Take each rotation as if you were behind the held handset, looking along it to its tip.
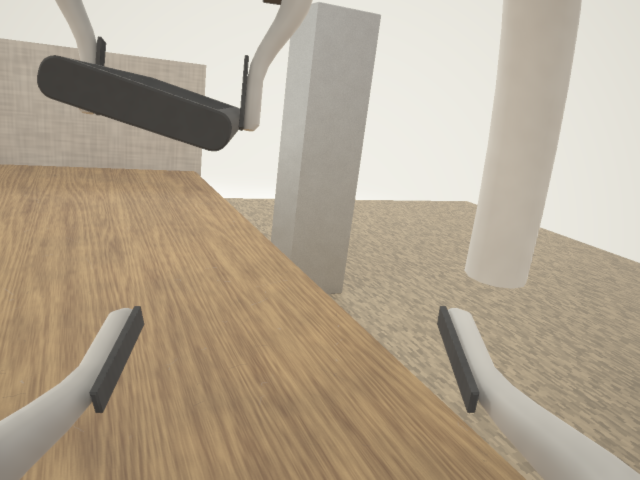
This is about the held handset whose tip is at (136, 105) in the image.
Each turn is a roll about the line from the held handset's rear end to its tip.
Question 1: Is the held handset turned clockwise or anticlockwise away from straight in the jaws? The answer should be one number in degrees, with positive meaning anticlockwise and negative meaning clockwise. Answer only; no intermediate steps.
12.8
